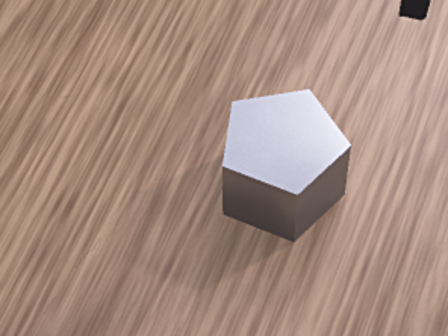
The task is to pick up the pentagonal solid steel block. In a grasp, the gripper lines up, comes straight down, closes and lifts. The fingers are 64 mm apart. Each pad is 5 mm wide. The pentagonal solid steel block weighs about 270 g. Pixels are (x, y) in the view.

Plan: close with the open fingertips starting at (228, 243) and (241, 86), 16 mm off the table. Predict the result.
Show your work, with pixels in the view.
Way in: clear.
The fingers overlap it by 13 mm from their tips.
Width at the pads: 28 mm
Once gripped, the pads press on it about 20° from head-on.
Weight: about 270 g
Center of mass: (281, 163), 16 mm horizontally from the middle of where it's gripped
The pads can hold that.
Answer: It's held firmly, and lifts cleanly.
